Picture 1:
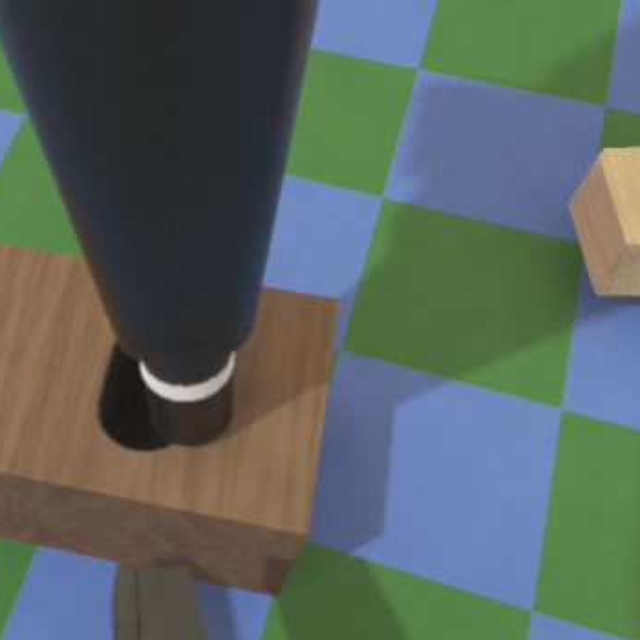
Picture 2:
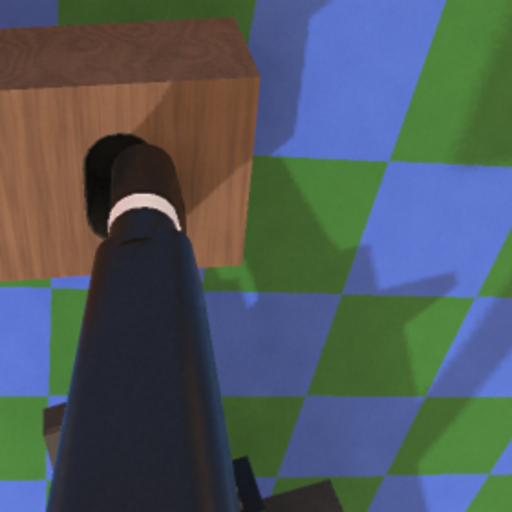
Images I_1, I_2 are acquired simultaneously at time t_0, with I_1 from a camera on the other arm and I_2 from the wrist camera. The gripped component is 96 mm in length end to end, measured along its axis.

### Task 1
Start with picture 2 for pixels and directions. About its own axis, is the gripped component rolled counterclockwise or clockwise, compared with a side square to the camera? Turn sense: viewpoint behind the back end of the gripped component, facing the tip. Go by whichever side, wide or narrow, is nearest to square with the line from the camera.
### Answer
counterclockwise

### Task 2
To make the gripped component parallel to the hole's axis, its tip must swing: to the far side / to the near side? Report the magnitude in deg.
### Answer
far side, 4°

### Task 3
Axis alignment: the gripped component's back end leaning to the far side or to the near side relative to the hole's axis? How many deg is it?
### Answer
far side, 4°

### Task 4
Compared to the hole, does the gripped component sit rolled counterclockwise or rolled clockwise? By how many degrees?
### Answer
counterclockwise, 13°
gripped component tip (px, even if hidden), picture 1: (189, 382)
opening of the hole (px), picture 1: (151, 381)
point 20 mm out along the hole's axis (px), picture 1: (157, 298)
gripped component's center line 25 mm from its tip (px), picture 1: (180, 284)
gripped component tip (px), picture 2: (149, 190)
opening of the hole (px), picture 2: (120, 191)
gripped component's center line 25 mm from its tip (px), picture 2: (150, 281)
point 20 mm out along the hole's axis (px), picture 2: (130, 253)
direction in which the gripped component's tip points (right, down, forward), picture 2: [0.00, -0.80, 0.60]
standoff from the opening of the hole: 1.1 mm
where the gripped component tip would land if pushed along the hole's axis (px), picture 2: (149, 187)
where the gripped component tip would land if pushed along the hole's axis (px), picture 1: (188, 386)
